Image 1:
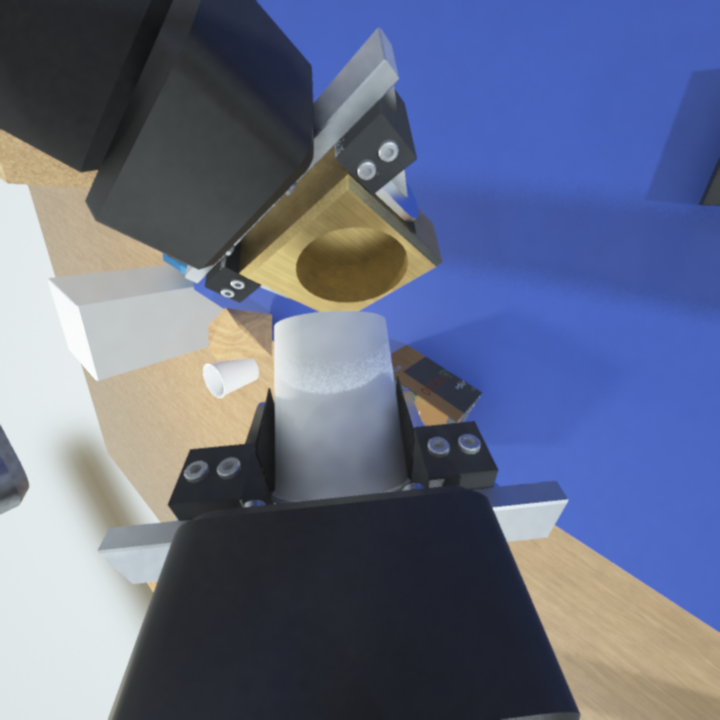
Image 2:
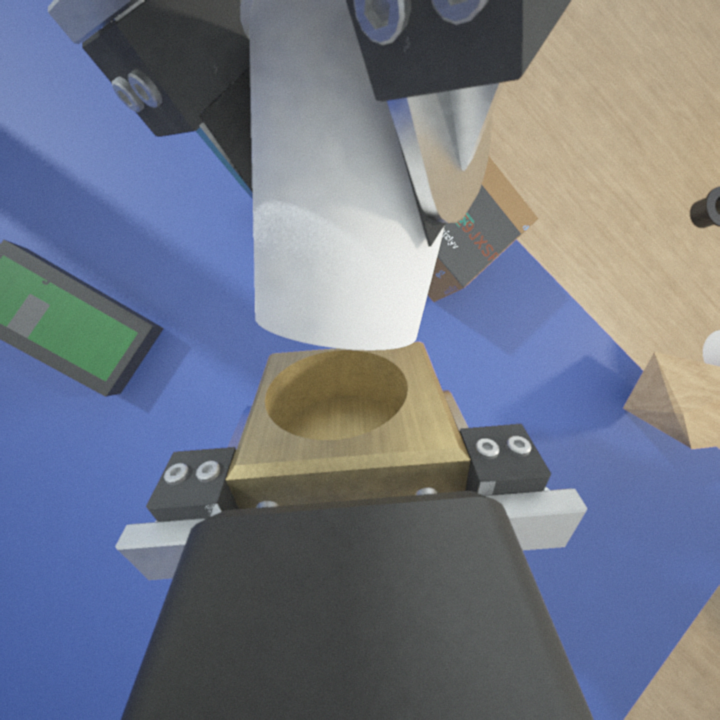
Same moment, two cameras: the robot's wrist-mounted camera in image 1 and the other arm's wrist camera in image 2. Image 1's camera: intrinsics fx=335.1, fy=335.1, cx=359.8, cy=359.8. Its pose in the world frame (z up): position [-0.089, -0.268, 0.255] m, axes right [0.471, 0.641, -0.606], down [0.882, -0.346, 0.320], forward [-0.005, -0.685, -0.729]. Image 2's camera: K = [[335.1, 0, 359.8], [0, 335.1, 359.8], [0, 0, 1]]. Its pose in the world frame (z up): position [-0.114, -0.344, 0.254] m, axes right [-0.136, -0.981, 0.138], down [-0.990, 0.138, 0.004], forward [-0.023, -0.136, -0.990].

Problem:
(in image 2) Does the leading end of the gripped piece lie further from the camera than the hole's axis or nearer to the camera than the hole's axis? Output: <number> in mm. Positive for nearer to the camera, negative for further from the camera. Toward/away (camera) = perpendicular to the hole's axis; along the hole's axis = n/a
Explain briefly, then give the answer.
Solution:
Image 2: leading end at (337, 323), hole at (336, 387)
Image 1: leading end at (330, 325), hole at (352, 270)
Let g be the gap along the axis, d the offset away from image 2's camera, and s the offset to the right in image 2
s ≈ 2.6 mm
In image 2 it looks 15.5 mm out along the axis: 0.8 g + 0.61 d - 0.01 s = 15.5
In image 1 it looks -9.8 mm across the axis (right is positive): 0.69 d - 0.73 s = -9.8
Solving: g = 28.1 mm, d = -11.5 mm
Answer: 11.5

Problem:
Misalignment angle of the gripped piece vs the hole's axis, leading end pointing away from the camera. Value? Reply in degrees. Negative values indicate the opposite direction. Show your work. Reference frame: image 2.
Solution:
If it were straight, the gripped piece would be seen about 63° from end-on
It's seen about 76° from end-on
Its back end leans 76 - 63 = 13° further from the camera, so its leading end points nearer to the camera
Answer: -13

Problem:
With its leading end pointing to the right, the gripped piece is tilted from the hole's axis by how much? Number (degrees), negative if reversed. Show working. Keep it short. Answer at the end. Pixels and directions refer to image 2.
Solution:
Leading end at (337, 323)
50 mm back along its center line: (366, 78)
If it were straight, that would be at (305, 53)
The difference has a component of 63.2 px to the right
At about 5.48 px/mm, that's 63.2 / 5.48 = 11.5 mm
Its back end leans asin(11.5 / 50) = 13° that way, so its leading end points to the left
Answer: -13

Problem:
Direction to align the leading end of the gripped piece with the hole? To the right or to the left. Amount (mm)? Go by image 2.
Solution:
left, 2.6 mm
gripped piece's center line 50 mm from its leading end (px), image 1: (341, 469)
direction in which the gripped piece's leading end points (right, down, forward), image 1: [-0.08, -0.99, 0.11]
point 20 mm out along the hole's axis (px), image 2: (329, 332)
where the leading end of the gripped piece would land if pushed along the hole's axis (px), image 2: (347, 409)
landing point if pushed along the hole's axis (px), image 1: (326, 262)

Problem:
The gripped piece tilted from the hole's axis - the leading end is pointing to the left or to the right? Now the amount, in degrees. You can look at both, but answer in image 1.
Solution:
right, 1°
